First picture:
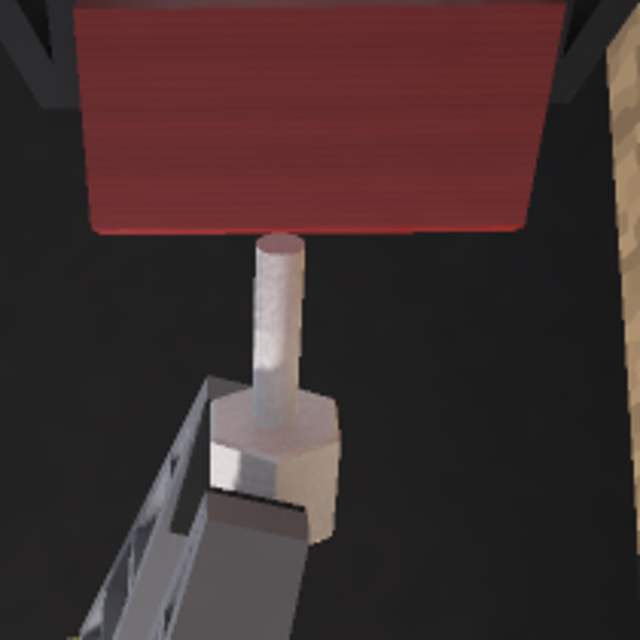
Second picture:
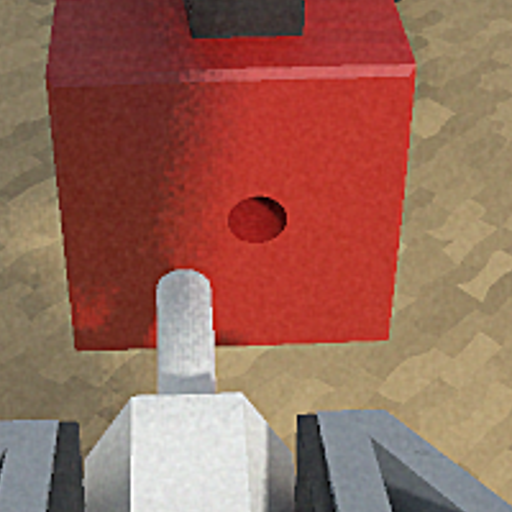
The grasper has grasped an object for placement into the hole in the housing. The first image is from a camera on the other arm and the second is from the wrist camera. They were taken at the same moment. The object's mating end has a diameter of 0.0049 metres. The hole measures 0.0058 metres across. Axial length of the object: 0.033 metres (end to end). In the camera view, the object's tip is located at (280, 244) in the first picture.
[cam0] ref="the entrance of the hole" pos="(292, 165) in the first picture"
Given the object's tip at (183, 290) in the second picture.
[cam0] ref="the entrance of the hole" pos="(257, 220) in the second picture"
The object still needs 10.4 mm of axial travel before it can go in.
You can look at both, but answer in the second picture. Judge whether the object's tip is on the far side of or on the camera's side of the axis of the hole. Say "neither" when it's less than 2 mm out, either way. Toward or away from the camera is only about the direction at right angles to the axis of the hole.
neither

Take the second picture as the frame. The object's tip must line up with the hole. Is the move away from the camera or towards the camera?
away

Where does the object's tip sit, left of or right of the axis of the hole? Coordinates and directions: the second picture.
left

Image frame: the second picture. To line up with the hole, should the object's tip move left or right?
right
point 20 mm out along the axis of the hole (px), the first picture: (283, 371)
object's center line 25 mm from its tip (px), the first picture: (272, 459)
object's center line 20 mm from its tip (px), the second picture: (188, 457)
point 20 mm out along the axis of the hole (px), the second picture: (273, 365)
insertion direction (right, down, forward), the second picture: [0.01, -0.62, 0.78]
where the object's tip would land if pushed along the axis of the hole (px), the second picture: (181, 219)
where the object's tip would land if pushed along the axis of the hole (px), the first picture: (284, 133)

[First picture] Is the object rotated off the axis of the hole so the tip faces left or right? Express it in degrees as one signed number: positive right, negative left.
0
